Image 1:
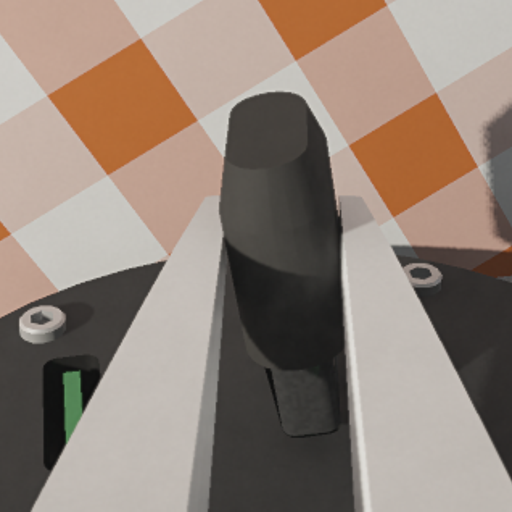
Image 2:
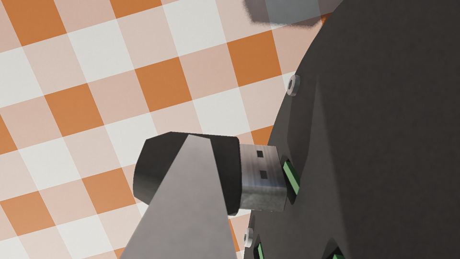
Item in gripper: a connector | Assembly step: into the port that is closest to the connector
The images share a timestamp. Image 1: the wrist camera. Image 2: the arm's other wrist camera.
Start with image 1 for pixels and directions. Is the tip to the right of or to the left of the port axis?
Right
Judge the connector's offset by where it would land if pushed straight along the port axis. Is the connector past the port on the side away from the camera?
No
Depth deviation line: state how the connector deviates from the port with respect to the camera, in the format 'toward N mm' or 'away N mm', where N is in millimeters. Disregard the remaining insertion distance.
toward 3.6 mm
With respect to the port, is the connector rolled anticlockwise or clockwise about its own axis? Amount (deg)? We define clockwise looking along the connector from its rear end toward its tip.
Clockwise, 11.5 degrees
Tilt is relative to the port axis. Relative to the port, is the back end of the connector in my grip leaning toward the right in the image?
No
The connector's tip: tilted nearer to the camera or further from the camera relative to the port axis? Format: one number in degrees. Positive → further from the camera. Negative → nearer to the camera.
1.1
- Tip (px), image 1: (310, 376)
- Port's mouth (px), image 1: (297, 379)
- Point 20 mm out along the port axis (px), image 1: (297, 250)
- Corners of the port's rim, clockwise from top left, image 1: (254, 333), (307, 327), (344, 431), (285, 440)
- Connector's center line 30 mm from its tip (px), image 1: (275, 174)
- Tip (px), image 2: (279, 176)
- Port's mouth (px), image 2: (287, 176)
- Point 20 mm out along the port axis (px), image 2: (217, 161)
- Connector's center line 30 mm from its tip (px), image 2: (165, 168)
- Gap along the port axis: 0.35 cm
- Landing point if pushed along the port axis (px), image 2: (291, 179)
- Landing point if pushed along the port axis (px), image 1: (310, 397)
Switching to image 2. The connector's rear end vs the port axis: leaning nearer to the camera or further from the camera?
Further
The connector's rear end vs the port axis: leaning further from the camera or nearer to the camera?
Further
